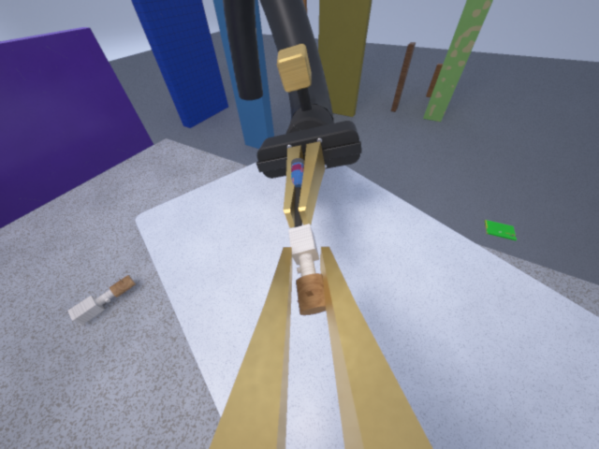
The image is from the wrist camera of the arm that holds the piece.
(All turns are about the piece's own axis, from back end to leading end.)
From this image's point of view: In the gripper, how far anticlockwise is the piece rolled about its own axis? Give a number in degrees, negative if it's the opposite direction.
15
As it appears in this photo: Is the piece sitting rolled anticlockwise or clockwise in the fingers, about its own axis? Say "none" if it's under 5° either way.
anticlockwise
